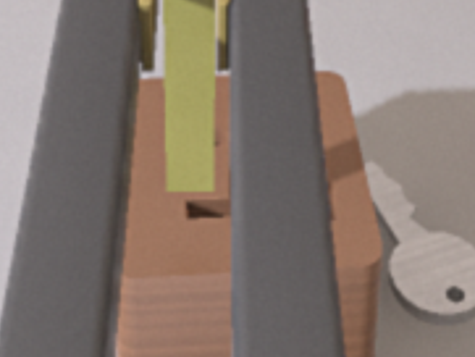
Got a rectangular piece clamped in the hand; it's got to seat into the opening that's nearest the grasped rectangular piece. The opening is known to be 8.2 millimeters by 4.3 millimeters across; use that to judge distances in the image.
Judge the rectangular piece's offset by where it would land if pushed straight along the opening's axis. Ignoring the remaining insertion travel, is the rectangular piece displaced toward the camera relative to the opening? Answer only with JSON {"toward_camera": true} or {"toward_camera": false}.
{"toward_camera": true}
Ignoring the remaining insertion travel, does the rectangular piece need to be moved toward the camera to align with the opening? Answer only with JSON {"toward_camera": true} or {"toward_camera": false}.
{"toward_camera": false}
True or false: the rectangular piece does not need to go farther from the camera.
False
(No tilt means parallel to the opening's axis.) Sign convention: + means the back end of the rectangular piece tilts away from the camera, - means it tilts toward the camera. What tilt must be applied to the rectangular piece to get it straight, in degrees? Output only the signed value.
+7
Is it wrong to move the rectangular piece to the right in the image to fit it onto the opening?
No
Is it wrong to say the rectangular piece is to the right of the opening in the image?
Yes
